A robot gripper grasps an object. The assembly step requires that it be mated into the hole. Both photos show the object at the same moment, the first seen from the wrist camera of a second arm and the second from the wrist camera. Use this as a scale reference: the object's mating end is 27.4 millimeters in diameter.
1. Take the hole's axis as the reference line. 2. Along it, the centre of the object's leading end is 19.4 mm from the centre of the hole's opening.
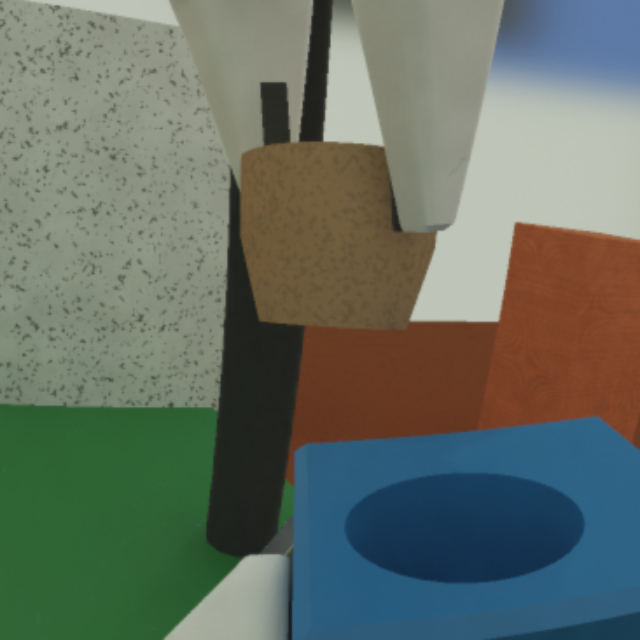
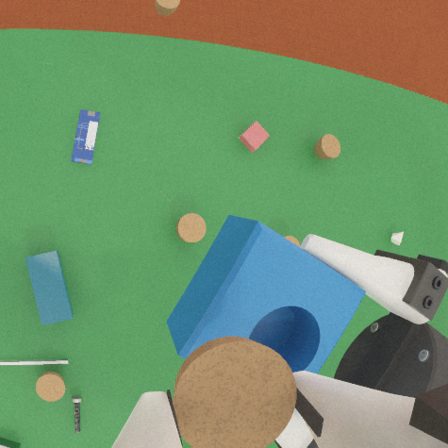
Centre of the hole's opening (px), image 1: (464, 520)
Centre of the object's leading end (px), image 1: (332, 325)
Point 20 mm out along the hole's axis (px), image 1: (466, 355)
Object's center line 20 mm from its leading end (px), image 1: (341, 184)
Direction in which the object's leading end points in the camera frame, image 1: [-0.07, 0.99, -0.12]
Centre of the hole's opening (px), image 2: (284, 345)
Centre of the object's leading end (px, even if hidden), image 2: (221, 376)
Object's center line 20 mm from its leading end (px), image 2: (234, 399)
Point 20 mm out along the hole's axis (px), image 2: (309, 369)
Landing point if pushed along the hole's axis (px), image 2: (207, 350)
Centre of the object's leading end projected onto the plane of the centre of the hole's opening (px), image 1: (338, 454)

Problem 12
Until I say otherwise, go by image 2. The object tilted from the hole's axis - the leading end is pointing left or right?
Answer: Right

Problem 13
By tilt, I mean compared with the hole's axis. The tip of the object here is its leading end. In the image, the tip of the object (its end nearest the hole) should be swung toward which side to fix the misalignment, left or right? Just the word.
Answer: left

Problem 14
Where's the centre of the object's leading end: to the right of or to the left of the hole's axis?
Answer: Left

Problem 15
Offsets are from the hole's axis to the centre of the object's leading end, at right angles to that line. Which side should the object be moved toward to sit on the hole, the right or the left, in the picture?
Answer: right

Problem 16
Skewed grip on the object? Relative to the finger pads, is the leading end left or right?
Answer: Right

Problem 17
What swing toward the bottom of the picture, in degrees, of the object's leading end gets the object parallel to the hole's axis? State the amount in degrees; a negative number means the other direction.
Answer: -11.0

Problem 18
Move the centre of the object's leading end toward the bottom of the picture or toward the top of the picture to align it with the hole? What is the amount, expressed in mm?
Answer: 0.0 mm

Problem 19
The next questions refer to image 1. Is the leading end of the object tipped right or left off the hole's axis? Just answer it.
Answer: Left

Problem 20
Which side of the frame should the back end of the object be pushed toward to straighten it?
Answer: Left
